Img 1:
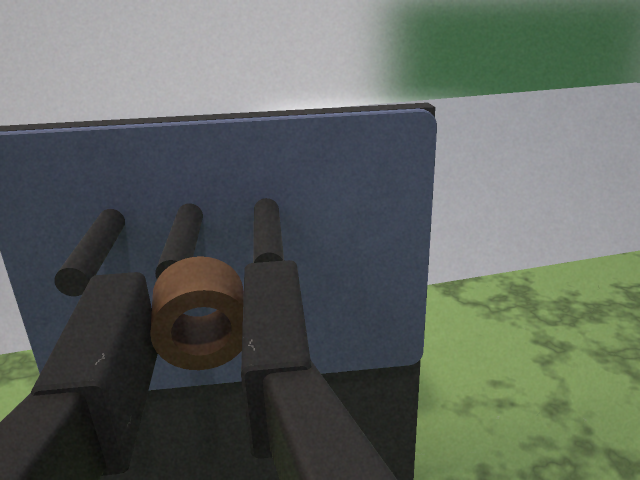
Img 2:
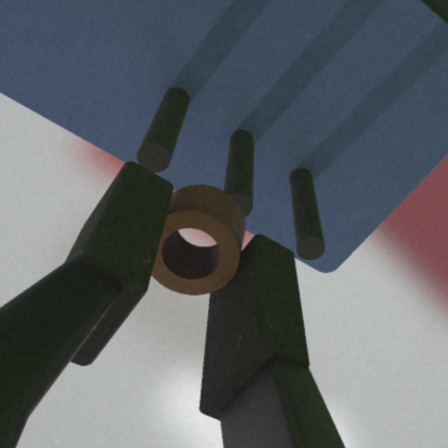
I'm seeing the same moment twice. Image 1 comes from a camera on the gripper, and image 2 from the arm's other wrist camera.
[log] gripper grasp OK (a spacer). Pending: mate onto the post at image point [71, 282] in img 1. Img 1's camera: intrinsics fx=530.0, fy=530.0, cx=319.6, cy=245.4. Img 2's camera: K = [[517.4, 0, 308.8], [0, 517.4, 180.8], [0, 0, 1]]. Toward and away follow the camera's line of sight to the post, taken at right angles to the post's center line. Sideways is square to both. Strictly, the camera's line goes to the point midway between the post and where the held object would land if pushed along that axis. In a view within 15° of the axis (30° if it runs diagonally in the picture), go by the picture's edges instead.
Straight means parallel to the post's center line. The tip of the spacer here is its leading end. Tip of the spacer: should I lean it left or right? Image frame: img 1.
Right.
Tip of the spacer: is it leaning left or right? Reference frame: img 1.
Left.
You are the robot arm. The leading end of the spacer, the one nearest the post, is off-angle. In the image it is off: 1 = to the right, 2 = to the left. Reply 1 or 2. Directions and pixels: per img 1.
2
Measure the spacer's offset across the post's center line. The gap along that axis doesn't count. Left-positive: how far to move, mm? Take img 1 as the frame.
24.5 mm
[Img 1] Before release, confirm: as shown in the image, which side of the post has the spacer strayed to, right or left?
Right
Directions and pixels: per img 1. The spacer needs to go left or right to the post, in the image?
Left
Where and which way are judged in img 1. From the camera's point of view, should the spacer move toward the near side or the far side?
Toward the far side.
